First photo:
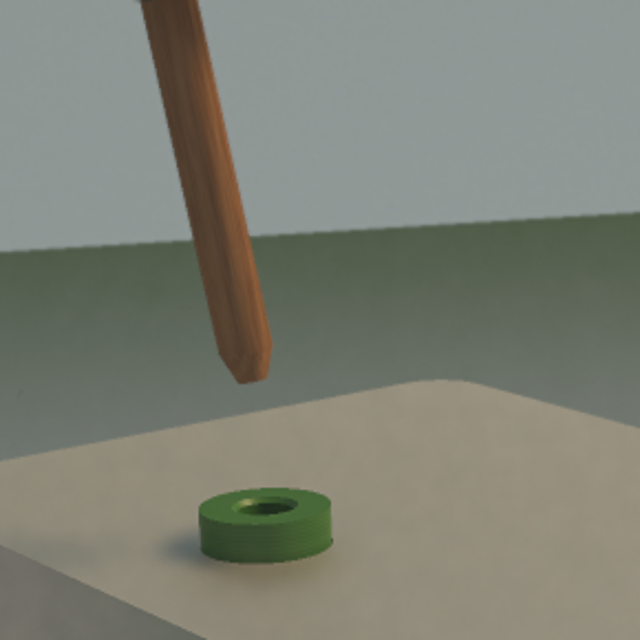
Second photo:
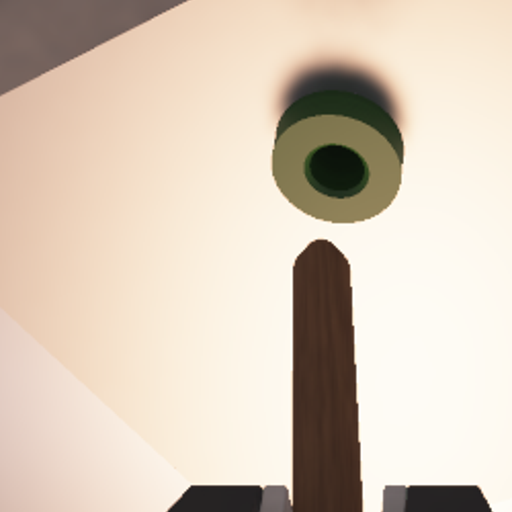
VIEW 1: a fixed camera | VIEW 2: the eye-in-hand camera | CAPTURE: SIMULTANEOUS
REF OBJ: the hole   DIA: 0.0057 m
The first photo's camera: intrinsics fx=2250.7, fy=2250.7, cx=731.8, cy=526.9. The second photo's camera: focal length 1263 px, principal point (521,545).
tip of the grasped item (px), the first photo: (252,380)
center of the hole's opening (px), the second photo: (336,171)
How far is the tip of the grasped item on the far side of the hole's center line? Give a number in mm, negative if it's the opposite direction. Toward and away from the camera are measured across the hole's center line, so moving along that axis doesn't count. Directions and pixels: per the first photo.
-0.3
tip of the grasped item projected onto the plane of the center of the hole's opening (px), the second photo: (333,166)
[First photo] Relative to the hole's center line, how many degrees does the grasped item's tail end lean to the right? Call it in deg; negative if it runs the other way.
-9
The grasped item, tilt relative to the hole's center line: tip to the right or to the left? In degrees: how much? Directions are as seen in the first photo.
9° right
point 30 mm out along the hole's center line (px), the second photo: (307,379)
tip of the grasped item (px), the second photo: (321,252)
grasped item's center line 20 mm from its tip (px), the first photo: (209,184)
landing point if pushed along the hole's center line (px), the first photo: (259,506)
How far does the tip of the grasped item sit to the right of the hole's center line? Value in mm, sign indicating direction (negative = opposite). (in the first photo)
-0.5
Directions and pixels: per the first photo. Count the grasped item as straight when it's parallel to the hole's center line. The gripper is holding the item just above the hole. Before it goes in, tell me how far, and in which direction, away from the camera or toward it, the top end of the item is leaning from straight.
6 degrees, away from the camera
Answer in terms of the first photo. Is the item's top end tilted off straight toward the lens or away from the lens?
Away from the lens, 6 degrees.
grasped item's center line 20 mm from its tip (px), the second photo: (324,376)
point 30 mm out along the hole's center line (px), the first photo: (249,216)
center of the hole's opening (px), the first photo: (265,505)
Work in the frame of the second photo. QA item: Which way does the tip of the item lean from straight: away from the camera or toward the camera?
The tip leans 10° away from the camera.
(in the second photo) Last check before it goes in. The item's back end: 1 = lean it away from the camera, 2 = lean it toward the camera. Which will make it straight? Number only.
1
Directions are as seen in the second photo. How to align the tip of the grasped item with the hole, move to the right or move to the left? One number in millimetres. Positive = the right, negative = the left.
0.3
